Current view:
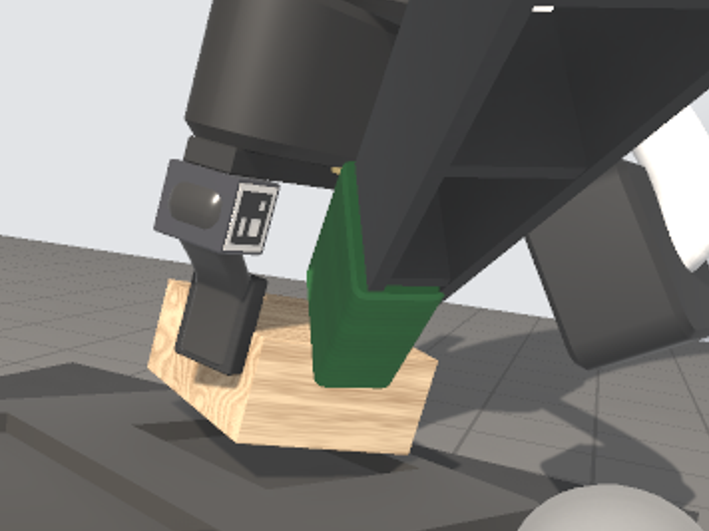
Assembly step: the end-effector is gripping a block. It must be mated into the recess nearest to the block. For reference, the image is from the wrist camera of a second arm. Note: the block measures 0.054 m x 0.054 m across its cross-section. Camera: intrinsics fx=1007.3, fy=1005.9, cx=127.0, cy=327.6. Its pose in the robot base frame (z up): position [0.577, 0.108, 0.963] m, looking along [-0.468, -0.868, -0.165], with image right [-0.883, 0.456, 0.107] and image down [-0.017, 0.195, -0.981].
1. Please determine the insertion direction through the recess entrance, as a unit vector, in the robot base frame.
[0.00, 0.00, -1.00]
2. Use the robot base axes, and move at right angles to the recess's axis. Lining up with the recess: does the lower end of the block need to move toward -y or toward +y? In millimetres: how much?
+y, 7.1 mm
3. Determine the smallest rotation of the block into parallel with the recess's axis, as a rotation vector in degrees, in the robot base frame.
[7, 4, 0]
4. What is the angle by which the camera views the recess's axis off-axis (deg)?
75 degrees
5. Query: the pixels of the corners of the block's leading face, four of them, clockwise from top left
(147, 368), (300, 383), (408, 455), (235, 443)
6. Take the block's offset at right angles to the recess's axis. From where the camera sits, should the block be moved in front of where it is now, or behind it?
in front
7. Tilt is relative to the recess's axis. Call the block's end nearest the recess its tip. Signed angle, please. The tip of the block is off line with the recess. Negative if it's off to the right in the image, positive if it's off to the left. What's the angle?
8°
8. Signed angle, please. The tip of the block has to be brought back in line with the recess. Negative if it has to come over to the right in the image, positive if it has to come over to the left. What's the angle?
-8°
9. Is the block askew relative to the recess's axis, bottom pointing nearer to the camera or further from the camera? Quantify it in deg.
further, 3 degrees
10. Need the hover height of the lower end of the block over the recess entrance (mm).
8.2 mm
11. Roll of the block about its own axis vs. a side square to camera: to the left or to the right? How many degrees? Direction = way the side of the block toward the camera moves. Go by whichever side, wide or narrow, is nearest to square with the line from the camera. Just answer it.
right, 36 degrees
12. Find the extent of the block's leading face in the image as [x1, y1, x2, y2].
[147, 368, 408, 455]
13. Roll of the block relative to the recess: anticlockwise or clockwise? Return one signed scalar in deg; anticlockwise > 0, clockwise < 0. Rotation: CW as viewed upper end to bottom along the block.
-11
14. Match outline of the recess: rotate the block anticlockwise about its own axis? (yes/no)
yes
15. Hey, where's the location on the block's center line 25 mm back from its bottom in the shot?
(295, 324)
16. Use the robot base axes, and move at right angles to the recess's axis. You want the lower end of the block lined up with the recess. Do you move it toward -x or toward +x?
+x
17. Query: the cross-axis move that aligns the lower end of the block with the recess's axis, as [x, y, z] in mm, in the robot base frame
[3.5, 7.1, 0.0]
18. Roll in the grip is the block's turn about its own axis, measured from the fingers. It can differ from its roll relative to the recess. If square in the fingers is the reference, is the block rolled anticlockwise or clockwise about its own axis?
clockwise
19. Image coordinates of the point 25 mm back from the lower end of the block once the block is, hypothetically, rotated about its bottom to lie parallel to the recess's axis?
(283, 321)
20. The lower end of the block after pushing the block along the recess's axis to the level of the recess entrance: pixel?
(268, 438)
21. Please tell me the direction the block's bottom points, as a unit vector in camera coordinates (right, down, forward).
[-0.23, 0.95, 0.23]
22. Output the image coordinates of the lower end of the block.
(272, 409)
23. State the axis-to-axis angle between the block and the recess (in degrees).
8 degrees
